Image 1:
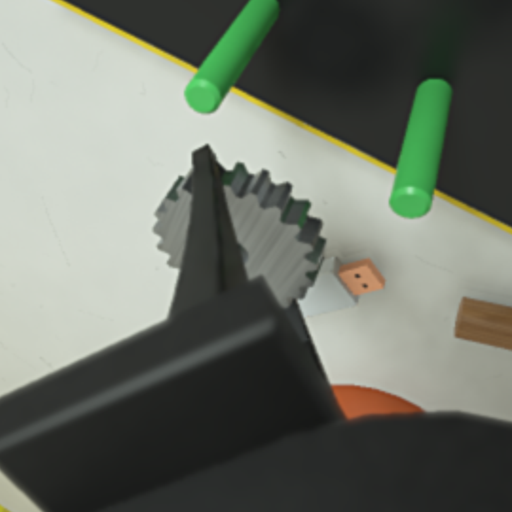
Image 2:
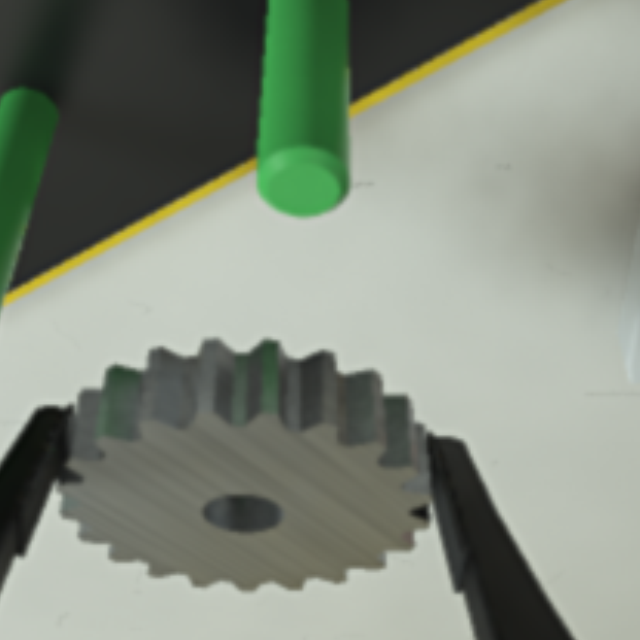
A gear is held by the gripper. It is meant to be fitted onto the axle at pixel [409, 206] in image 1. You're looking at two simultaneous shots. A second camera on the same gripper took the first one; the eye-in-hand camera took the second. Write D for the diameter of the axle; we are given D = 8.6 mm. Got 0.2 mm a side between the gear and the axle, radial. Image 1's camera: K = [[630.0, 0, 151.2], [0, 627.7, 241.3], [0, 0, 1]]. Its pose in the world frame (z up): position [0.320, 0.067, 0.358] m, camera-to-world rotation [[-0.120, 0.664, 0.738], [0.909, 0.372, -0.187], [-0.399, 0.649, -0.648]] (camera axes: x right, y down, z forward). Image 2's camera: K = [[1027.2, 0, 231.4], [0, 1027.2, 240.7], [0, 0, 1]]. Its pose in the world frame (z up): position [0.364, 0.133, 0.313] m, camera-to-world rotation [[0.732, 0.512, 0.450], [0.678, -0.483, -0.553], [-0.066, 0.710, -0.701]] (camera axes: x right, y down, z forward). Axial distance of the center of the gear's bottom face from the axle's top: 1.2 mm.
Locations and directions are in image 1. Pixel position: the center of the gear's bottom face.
(243, 228)
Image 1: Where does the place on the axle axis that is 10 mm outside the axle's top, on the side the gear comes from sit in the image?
(402, 236)
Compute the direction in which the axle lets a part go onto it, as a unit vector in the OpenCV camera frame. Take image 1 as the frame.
[0.40, -0.65, 0.65]
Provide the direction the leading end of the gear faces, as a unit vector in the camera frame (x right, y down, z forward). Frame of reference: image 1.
[0.42, -0.67, 0.61]
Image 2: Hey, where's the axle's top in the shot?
(303, 191)
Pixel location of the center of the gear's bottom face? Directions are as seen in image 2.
(246, 444)
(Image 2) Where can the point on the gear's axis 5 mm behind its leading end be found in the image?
(244, 483)
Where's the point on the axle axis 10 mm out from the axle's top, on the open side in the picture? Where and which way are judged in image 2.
(300, 273)
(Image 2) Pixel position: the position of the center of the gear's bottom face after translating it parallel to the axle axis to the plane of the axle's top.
(246, 435)
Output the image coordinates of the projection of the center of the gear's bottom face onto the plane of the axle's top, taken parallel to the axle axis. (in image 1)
(244, 225)
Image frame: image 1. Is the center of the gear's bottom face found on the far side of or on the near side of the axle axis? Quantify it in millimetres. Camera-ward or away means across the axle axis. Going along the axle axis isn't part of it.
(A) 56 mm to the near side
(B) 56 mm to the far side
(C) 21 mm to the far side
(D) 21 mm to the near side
C
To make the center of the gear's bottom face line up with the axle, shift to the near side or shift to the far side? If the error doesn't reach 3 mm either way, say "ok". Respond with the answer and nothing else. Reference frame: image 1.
Near side
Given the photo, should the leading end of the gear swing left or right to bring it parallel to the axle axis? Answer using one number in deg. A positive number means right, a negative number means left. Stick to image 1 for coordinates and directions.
-1
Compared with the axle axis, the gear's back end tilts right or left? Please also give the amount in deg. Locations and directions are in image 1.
Left, 1°
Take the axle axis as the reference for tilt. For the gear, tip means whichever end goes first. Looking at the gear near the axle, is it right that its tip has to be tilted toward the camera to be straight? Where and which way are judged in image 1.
No
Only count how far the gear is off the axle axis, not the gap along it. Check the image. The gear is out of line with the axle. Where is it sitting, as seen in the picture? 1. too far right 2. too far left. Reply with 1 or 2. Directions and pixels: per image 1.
2
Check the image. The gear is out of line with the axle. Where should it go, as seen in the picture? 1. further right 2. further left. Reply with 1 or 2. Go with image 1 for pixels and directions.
1
